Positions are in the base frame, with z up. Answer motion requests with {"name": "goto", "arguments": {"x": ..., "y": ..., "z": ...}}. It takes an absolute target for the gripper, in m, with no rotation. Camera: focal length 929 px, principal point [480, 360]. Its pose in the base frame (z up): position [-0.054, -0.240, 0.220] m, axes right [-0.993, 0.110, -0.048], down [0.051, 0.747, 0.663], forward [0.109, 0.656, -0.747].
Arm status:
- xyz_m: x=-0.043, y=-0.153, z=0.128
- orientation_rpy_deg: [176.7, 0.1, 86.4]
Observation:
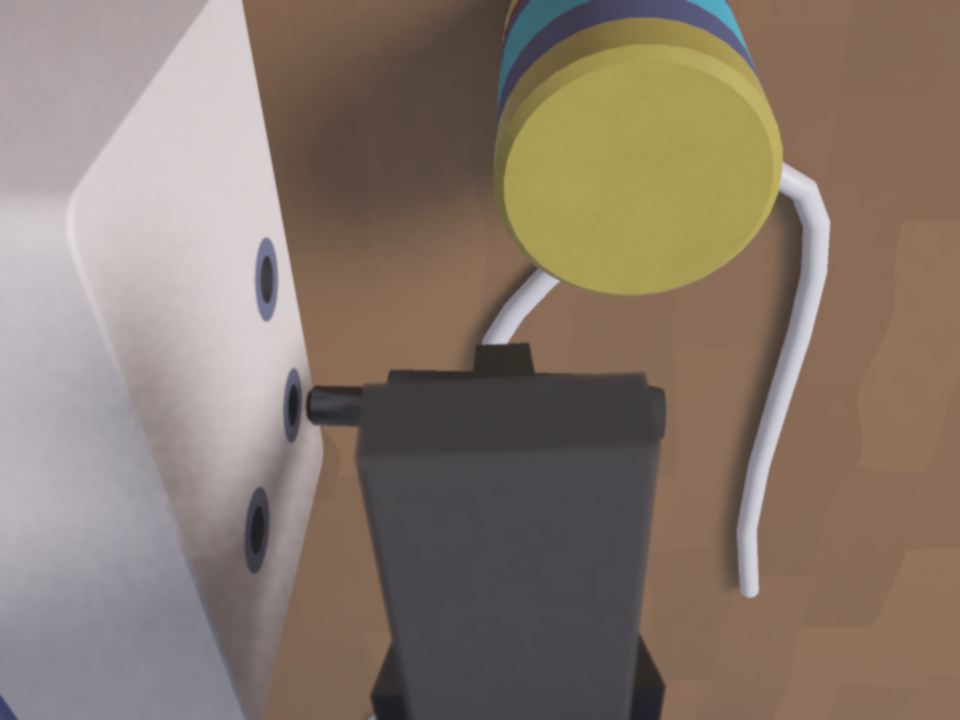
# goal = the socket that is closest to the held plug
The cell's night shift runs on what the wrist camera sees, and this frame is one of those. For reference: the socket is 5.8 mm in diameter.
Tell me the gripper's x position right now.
-0.043

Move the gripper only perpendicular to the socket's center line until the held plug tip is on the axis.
{"name": "goto", "arguments": {"x": -0.043, "y": -0.153, "z": 0.128}}

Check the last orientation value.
[176.7, 0.1, 86.4]
